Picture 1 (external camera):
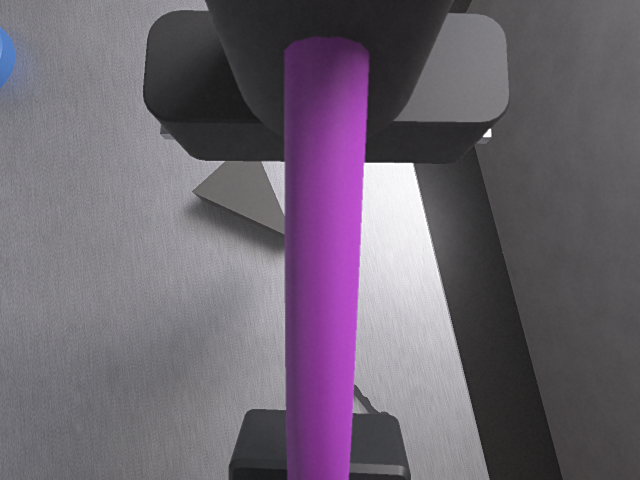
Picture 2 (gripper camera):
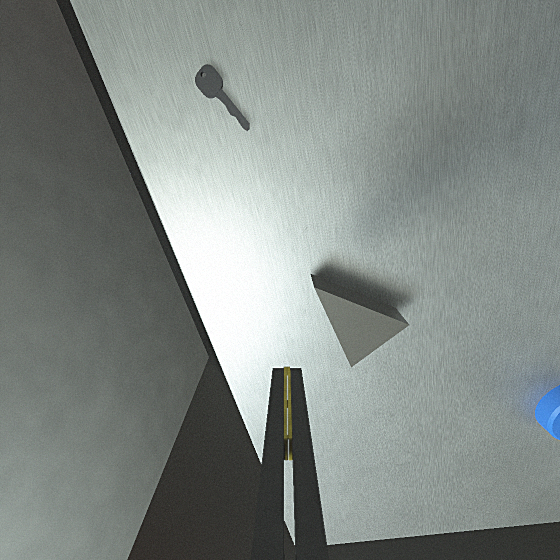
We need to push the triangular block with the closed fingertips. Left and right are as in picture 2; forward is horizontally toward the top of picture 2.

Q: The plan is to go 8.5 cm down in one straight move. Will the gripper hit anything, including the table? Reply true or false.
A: false
